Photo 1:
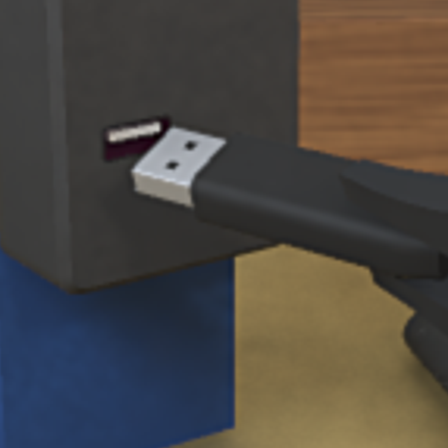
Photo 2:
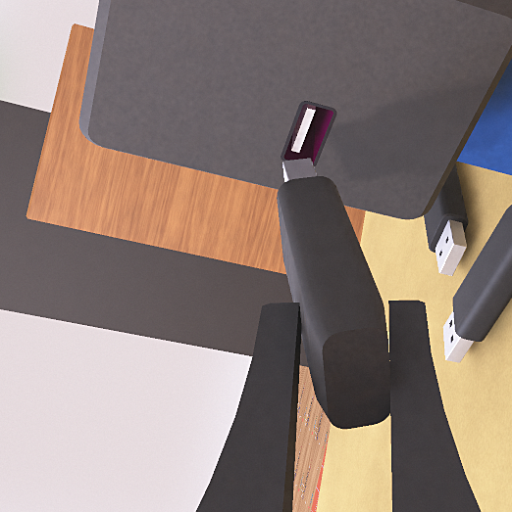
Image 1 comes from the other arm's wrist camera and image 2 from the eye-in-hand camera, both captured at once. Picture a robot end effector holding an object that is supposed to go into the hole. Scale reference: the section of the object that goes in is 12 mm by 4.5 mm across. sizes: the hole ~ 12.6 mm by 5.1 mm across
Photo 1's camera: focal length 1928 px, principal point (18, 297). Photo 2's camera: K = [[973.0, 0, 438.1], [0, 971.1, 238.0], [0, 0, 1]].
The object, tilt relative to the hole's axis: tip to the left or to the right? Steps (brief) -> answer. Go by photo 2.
Tip at (300, 194)
50 mm back along its center line: (352, 360)
If it were straight, that would be at (280, 472)
The difference has a component of 61.6 px to the right
At about 8.45 px/mm, that's 61.6 / 8.45 = 7.3 mm
Its back end leans asin(7.3 / 50) = 8° that way, so its tip points to the left
So: left
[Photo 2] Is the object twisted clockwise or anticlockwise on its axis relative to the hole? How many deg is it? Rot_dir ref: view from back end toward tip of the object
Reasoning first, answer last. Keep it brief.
Across its tip, its midline runs from (285, 195) to (314, 192)
Matched to the hole, that would run from (286, 191) to (313, 196)
So it's rolled about 20° anticlockwise
So: 20° anticlockwise
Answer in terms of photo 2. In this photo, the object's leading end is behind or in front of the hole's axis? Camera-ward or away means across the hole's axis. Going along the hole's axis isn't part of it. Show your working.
Photo 2: tip at (300, 194), hole at (308, 135)
Photo 1: tip at (154, 158), hole at (137, 138)
Let g be the gap along the axis, d the offset away from photo 2's camera, and s the offset to the right in photo 2
s ≈ -0.6 mm
In photo 2 it looks 9.4 mm out along the axis: 0.65 g + 0.76 d = 9.4
In photo 1 it looks 3.9 mm out along the axis: 0.57 g - 0.59 d + 0.57 s = 3.9
Solving: g = 10.7 mm, d = 3.2 mm
So: behind
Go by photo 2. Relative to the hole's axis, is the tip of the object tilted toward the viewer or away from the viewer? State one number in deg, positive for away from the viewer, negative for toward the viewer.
22
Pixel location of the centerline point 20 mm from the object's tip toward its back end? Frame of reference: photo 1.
(260, 186)
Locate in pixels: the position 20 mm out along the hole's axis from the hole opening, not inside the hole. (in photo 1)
(203, 169)
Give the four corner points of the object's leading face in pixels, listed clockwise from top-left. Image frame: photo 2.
(282, 160), (311, 157), (317, 226), (289, 229)
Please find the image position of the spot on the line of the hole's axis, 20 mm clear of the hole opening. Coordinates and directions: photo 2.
(302, 221)
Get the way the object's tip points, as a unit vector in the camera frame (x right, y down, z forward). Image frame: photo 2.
[-0.24, -0.42, 0.87]
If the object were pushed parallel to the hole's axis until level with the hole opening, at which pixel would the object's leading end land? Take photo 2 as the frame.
(303, 149)
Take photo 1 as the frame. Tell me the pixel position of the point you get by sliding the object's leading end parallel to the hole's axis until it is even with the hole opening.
(120, 142)
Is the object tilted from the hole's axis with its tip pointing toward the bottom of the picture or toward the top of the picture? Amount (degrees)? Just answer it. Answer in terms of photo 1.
9° down
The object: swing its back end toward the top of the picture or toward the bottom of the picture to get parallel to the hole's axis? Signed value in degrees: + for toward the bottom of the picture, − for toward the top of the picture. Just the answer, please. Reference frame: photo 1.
9
